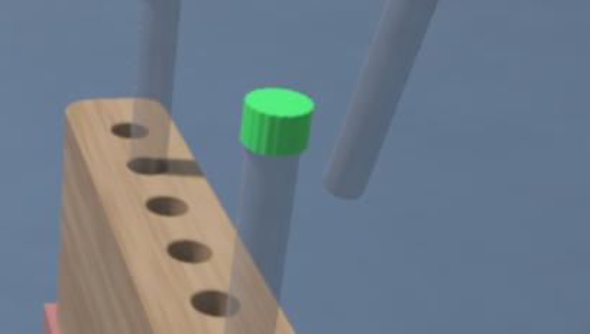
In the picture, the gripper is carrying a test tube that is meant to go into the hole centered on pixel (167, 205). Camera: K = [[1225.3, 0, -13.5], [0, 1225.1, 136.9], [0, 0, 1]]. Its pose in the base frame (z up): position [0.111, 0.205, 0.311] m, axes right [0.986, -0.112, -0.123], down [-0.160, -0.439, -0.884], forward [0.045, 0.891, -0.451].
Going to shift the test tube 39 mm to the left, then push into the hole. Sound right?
No. Tilt the test tube's tail end 9 deg to the left and 5 deg further from the camera, pivoting on its tip. Then make that move, and slide it straight in.
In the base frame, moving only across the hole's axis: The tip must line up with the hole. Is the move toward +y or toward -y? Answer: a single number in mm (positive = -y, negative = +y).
-14
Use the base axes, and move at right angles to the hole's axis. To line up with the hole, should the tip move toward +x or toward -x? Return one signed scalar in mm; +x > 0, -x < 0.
-36
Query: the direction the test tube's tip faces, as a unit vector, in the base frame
[-0.25, 0.13, -0.96]
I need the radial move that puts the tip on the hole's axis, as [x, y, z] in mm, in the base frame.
[-35.8, 13.8, 4.9]
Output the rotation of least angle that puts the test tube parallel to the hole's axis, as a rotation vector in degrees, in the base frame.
[-7, -7, 1]
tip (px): (342, 188)
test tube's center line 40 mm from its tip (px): (400, 33)
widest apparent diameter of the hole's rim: 43 px
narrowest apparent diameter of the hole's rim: 20 px
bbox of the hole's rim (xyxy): [146, 195, 188, 215]
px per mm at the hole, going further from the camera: 2.1
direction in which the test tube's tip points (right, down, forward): [-0.15, 0.83, 0.54]
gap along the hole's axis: 10 mm
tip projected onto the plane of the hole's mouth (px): (335, 227)
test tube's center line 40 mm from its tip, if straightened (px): (368, 22)
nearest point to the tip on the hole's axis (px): (170, 167)
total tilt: 10 deg
